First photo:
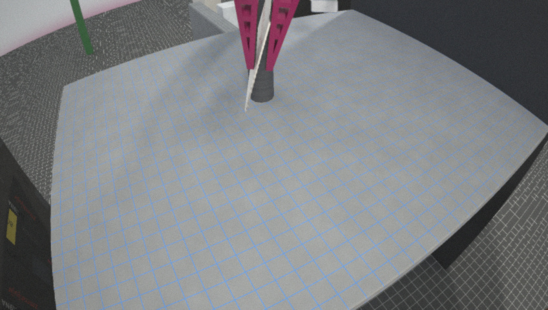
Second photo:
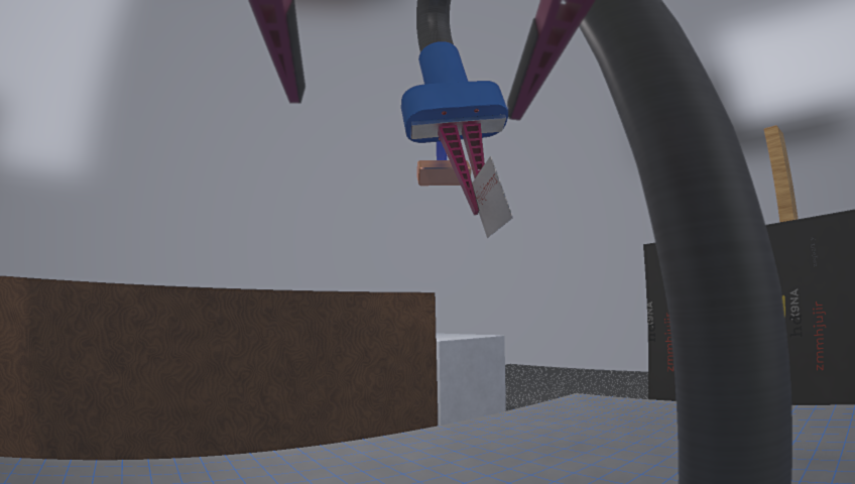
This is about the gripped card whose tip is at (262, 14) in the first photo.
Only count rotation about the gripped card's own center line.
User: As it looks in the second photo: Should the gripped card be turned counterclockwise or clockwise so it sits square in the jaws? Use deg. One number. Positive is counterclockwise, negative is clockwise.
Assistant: -9
